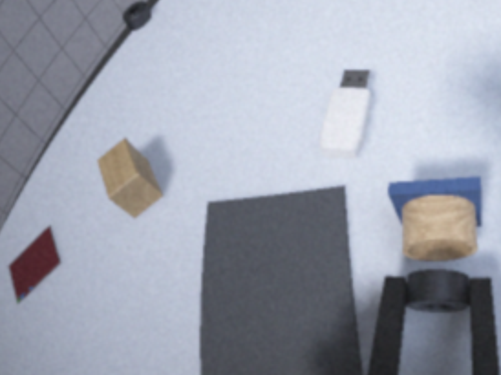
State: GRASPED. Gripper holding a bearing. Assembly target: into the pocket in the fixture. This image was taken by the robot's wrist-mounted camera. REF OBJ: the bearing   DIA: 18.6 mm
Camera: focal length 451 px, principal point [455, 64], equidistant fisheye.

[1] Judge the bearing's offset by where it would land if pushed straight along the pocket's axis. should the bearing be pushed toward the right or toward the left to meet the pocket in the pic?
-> toward the right
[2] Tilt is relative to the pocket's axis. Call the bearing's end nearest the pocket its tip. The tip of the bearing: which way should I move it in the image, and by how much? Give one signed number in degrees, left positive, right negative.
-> 3°
